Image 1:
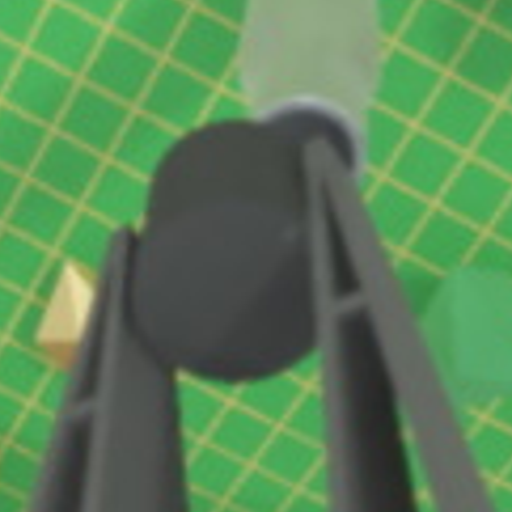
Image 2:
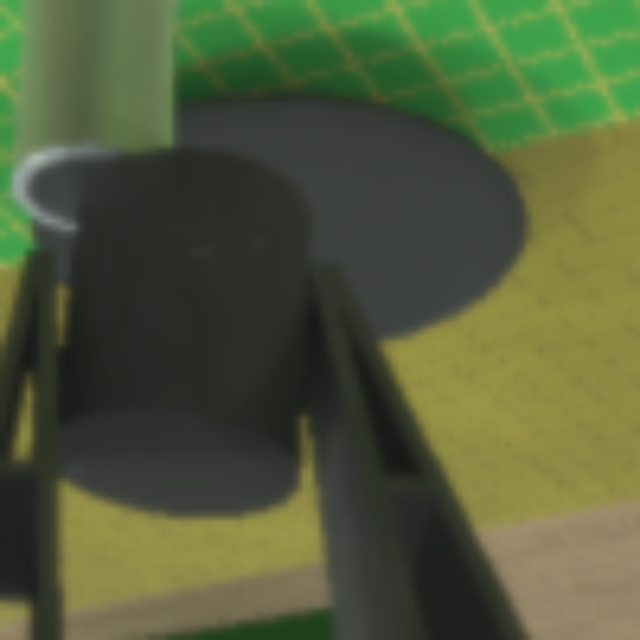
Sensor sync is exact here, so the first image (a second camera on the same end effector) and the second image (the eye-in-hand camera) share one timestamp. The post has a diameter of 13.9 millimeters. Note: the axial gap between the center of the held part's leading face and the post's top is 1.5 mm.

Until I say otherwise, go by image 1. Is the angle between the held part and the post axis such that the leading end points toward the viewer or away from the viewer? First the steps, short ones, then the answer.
If it were straight, the held part would be seen about 25° from end-on
It's seen about 22° from end-on
Its back end leans 25 - 22 = 3° toward the viewer, so its leading end points away from the viewer
Final answer: away

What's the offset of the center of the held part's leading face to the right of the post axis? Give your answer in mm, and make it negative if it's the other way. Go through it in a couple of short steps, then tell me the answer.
Leading end at (235, 201), post at (304, 158)
Gap along the axis ≈ 1.5 mm
Pushed straight on, it lands at (236, 195)
Its miss has a component of 62.2 px to the left
Scale that way ≈ 9.01 px/mm
Offset = 62.2 / 9.01 = 6.9 mm
Final answer: -6.9

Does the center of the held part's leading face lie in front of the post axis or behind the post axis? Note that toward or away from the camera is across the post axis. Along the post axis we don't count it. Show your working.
Image 1: leading end at (235, 201), post at (304, 158)
Image 2: leading end at (194, 210), post at (91, 192)
Let g be the gap along the axis, d the offset away from image 1's camera, and s the offset to the right in image 1
s ≈ -6.9 mm
In image 1 it looks 5.2 mm out along the axis: 0.38 g + 0.92 d + 0.06 s = 5.2
In image 2 it looks 1.1 mm out along the axis: 0.85 g - 0.42 d - 0.31 s = 1.1
Solving: g = 1.5 mm, d = 5.5 mm
Final answer: behind

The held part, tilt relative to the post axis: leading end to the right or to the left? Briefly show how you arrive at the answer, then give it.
Leading end at (235, 201)
20 mm back along its center line: (234, 279)
If it were straight, that would be at (220, 285)
The difference has a component of 13.3 px to the right
At about 10.28 px/mm, that's 13.3 / 10.28 = 1.3 mm
Its back end leans asin(1.3 / 20) = 4° that way, so its leading end points to the left
Final answer: left
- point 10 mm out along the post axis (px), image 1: (301, 195)
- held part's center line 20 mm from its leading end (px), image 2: (175, 427)
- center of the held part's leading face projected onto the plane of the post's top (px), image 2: (194, 195)
